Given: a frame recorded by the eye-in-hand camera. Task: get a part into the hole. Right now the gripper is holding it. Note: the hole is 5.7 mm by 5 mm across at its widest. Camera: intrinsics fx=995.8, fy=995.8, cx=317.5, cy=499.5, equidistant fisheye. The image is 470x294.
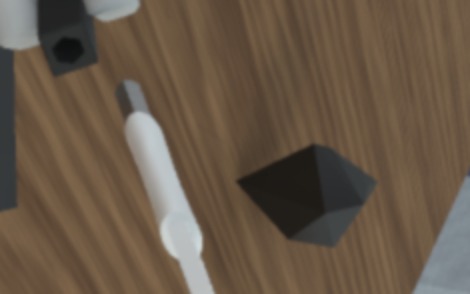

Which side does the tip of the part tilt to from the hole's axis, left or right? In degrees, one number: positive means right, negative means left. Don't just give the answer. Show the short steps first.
Tip at [125, 84]
30 mm back along its center line: [173, 213]
If it were straight, that would be at [142, 190]
The difference has a component of 29.2 px right
At about 6.75 px/mm, that's 29.2 / 6.75 = 4.3 mm
Its rear end leans asin(4.3 / 30) = 8° that way, so its tip points left
Final answer: -8
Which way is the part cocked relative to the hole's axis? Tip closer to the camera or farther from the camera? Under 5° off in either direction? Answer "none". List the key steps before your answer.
If it were straight, the part would be seen about 32° from end-on
It's seen about 44° from end-on
Its rear end leans 44 - 32 = 12° farther from the camera, so its tip points closer to the camera
Final answer: Closer
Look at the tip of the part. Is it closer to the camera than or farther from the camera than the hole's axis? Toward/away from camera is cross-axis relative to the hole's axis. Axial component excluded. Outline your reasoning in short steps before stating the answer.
Tip at [125, 84], hole at [68, 50]
Gap along the axis ≈ 3.1 mm
Pushed straight in, it lands at [123, 75]
Its miss has a component of 32.2 px farther from the camera
Scale that way ≈ 4.99 px/mm
Offset = 32.2 / 4.99 = 6.5 mm
Final answer: Farther
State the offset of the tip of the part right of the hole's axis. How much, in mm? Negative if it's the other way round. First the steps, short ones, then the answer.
Tip at [125, 84], hole at [68, 50]
Gap along the axis ≈ 3.1 mm
Pushed straight in, it lands at [123, 75]
Its miss has a component of 52.5 px right
Scale that way ≈ 5.96 px/mm
Offset = 52.5 / 5.96 = 8.8 mm
Final answer: 8.8
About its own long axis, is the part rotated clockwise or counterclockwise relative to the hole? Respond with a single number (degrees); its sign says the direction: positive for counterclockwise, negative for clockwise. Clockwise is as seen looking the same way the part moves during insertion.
2
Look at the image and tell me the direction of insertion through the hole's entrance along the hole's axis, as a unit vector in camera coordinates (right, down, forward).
[-0.22, -0.81, 0.54]
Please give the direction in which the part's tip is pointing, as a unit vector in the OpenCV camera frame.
[-0.35, -0.88, 0.33]
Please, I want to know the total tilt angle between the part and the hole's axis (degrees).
14
